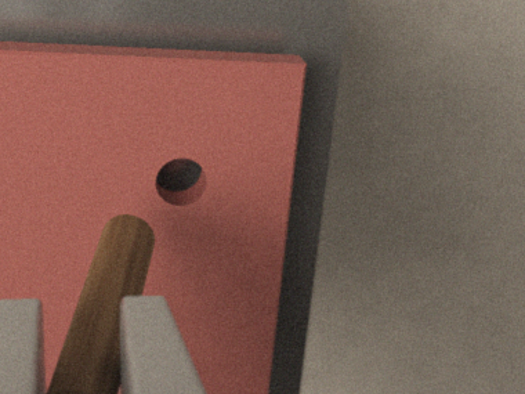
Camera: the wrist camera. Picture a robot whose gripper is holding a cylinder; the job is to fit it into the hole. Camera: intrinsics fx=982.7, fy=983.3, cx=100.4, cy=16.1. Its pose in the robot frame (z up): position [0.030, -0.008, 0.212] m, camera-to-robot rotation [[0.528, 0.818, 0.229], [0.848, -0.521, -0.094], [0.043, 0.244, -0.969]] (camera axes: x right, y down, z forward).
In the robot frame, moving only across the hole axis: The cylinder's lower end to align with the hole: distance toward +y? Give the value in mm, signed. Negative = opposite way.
8
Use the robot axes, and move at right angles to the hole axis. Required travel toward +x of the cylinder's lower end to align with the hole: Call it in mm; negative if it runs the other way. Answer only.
3
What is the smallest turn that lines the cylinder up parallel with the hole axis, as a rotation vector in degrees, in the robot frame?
[-14, 3, 0]
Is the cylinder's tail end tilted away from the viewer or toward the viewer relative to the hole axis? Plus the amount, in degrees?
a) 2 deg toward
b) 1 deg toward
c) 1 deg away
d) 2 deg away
d
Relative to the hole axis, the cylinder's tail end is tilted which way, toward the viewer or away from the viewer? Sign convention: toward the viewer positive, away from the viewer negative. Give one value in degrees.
-2
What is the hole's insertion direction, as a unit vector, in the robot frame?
[0.00, 0.00, -1.00]
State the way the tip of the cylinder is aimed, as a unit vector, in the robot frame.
[0.05, 0.23, -0.97]
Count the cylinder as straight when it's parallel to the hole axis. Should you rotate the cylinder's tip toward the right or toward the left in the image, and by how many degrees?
Toward the left, 14°
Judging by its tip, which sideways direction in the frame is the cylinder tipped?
Right
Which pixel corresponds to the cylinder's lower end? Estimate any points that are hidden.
(129, 236)
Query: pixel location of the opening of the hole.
(181, 182)
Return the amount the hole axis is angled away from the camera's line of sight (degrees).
25
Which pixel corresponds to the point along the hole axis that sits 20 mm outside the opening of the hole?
(202, 252)
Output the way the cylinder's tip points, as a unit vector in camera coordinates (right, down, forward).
[0.18, -0.32, 0.93]
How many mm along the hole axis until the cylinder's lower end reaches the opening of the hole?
12 mm
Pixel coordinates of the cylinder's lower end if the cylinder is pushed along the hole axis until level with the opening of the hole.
(122, 195)
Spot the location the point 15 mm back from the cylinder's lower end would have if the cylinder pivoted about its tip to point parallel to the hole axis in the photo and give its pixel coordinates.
(138, 299)
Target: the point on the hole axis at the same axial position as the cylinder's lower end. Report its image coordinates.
(193, 221)
